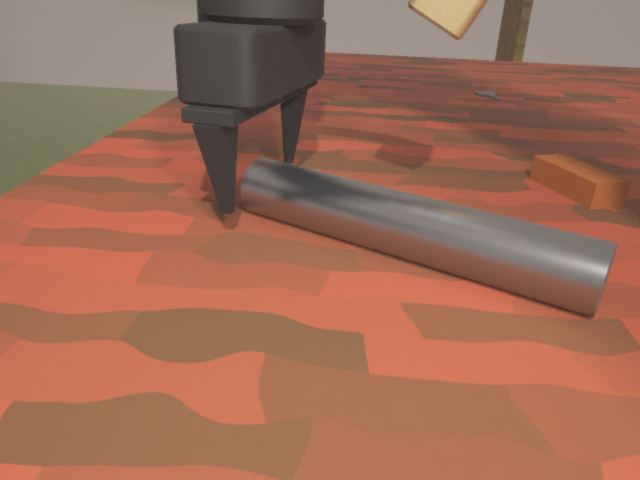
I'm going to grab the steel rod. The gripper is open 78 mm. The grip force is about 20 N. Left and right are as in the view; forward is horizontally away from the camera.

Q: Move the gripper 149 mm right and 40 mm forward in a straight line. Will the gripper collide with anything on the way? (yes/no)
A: yes
